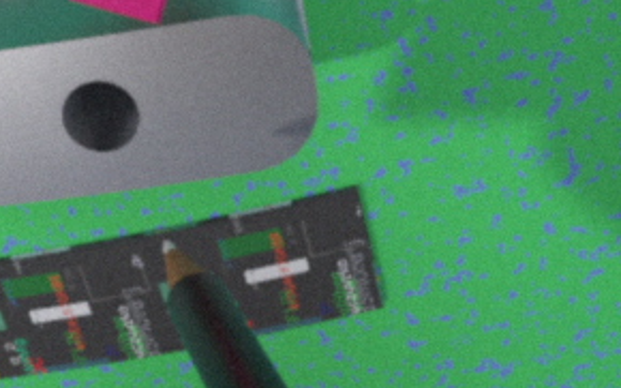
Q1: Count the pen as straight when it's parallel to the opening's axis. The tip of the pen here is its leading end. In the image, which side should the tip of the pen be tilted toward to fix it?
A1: Right

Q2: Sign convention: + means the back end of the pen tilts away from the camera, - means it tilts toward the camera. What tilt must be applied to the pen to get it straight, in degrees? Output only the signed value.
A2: +8

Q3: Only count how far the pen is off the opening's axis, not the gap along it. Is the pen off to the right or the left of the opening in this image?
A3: The right

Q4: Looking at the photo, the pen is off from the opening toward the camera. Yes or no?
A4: No

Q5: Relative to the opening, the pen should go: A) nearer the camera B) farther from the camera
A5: A

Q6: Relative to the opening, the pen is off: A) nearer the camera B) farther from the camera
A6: B
